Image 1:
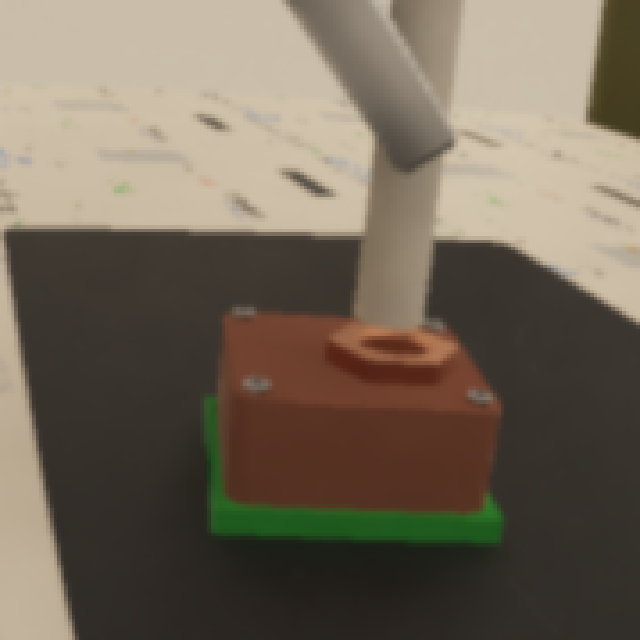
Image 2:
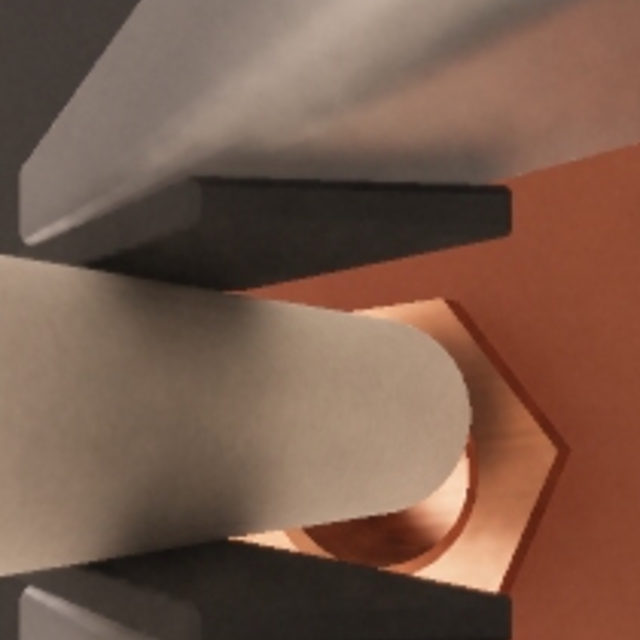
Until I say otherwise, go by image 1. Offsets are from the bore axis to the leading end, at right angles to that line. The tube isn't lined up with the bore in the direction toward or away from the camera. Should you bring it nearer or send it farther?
Farther

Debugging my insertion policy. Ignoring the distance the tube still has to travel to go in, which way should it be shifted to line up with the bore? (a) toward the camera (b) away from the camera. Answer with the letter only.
b

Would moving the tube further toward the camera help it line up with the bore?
No

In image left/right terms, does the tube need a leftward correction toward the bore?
No

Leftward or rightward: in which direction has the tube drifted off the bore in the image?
Leftward

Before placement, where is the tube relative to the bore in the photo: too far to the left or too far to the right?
It's too far to the left.
